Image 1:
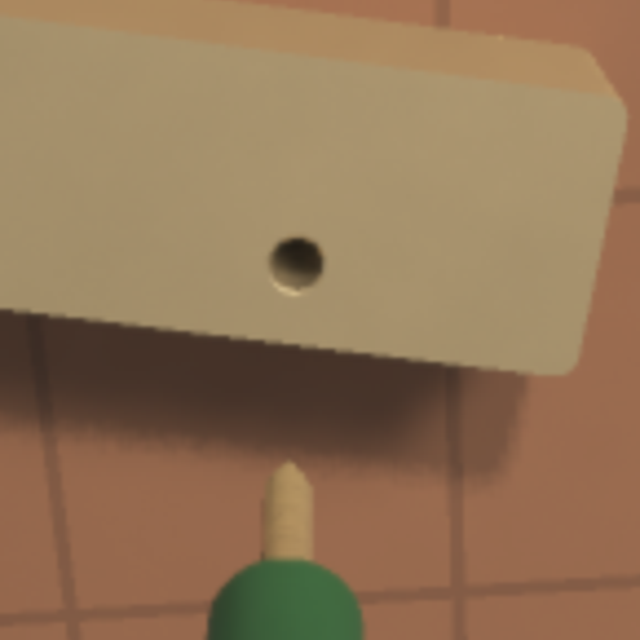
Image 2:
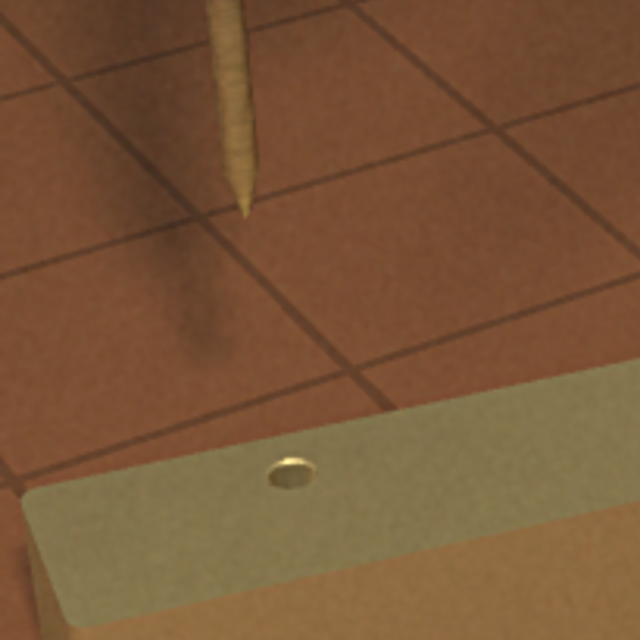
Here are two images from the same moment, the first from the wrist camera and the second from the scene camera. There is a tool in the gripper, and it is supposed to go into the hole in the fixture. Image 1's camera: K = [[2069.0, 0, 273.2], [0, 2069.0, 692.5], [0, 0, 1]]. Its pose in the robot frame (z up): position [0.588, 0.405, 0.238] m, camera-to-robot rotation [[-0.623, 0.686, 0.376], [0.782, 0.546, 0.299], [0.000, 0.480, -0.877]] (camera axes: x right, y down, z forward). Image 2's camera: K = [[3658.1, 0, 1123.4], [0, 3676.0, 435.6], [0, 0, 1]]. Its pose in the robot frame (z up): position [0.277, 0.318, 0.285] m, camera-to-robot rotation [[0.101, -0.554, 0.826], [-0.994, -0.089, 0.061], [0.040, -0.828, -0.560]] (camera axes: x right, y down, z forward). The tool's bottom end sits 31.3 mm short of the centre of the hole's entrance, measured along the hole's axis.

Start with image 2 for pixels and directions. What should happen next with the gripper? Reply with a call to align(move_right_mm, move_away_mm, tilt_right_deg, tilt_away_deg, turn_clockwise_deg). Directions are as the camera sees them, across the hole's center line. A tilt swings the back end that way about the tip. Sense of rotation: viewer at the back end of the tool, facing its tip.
align(2.1, -9.6, -1, 0, 0)
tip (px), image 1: [288, 464]
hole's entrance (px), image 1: [296, 265]
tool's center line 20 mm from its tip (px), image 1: [286, 553]
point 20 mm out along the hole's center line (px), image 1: [298, 326]
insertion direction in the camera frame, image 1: [0.00, -0.48, 0.88]
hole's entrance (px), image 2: [291, 473]
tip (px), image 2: [245, 217]
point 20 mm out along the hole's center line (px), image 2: [276, 336]
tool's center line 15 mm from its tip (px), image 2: [235, 107]
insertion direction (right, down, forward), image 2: [-0.04, 0.83, 0.56]
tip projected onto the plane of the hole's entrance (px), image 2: [269, 432]
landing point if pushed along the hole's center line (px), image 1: [286, 354]

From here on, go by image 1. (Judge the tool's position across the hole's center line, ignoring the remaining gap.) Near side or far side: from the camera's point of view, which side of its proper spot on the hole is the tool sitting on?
Far side

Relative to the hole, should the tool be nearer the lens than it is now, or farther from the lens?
Nearer
